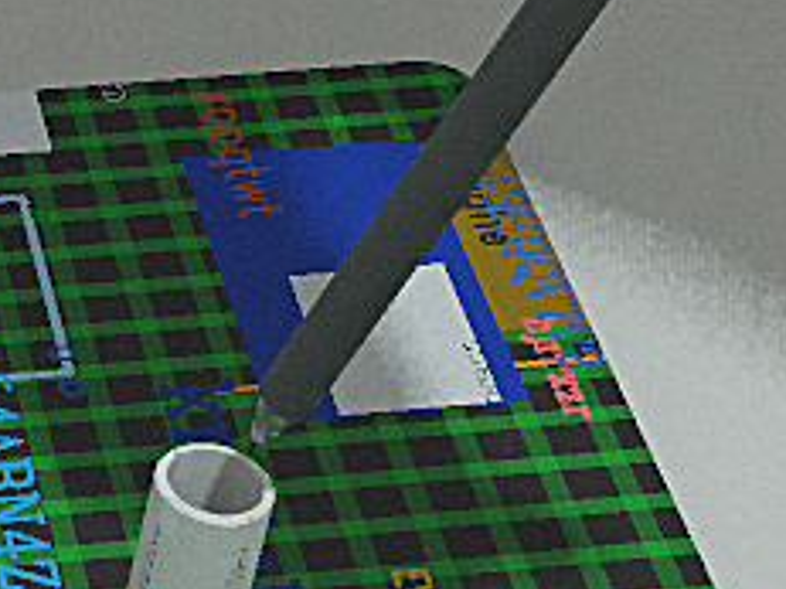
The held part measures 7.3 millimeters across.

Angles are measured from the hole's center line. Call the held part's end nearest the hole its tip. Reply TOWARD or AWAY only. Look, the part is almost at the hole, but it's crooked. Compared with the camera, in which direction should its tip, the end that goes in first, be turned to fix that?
TOWARD
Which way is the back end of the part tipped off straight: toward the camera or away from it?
The back end is tipped toward the camera.
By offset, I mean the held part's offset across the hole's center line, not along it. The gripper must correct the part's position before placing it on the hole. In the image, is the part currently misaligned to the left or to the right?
To the right
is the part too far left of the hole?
no
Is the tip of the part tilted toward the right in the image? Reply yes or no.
no
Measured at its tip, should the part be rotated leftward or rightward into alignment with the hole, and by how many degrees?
Rightward, 15°
